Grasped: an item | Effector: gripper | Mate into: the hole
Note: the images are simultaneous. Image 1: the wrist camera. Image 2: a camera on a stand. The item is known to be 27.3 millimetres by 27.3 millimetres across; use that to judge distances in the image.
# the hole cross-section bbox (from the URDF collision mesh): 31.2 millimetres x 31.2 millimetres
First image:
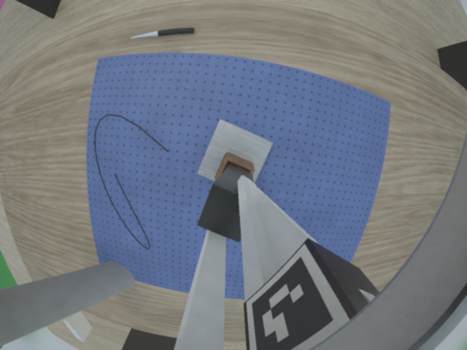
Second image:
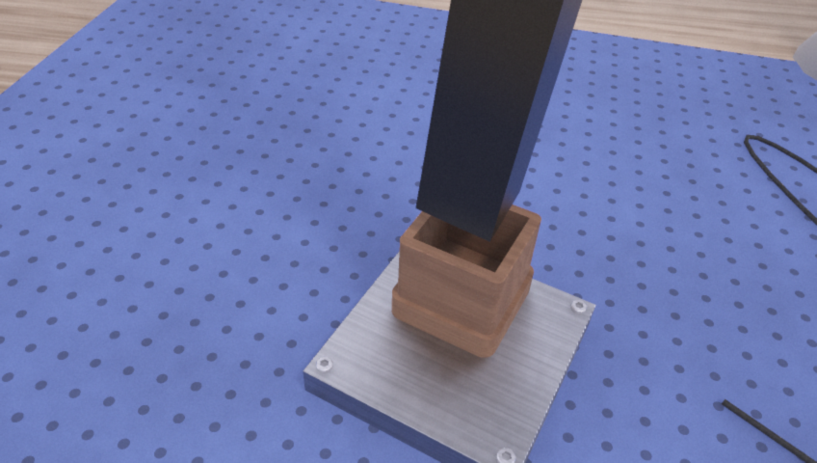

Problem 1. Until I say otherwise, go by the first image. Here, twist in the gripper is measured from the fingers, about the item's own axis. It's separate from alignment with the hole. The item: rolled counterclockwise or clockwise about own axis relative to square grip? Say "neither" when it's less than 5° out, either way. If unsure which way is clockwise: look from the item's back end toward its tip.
Counterclockwise

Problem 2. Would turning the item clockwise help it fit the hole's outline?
Yes.

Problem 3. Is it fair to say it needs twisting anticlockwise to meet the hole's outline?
No

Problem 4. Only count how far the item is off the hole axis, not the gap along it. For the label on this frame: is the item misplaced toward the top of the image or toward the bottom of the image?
Bottom

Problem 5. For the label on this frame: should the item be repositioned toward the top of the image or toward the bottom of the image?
Top

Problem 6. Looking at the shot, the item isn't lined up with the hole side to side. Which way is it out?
Right

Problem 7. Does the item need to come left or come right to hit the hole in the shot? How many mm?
Left, 3 mm

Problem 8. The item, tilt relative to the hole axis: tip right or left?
Right

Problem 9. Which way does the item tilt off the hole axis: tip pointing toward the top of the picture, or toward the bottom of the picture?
Down

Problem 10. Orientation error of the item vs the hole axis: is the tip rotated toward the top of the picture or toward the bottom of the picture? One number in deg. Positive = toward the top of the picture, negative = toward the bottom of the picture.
-4

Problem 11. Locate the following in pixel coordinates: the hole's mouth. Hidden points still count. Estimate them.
[234, 177]

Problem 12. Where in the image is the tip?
[236, 180]

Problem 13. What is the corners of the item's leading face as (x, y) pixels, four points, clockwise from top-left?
[230, 165], [251, 173], [242, 194], [222, 185]

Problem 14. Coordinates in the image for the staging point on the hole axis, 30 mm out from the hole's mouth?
[234, 183]

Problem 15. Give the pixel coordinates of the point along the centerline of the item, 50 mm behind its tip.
[234, 189]

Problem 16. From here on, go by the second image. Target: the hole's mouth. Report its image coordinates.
[472, 227]

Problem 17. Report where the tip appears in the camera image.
[468, 201]

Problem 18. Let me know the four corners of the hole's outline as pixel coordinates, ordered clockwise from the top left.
[452, 188], [529, 217], [495, 272], [412, 238]

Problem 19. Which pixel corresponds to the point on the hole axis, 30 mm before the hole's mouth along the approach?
[482, 160]

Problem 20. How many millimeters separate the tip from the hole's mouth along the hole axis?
11 mm

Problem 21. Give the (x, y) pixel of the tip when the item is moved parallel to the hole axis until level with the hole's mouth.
[465, 225]

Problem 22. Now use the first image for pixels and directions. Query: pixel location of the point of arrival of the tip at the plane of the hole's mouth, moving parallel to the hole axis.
[236, 177]
